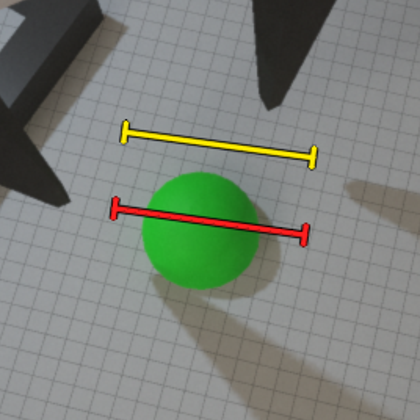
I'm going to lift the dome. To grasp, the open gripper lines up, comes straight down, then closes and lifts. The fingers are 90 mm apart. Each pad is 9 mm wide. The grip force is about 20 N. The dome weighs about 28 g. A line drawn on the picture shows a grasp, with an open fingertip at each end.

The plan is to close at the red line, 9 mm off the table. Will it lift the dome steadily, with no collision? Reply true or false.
true
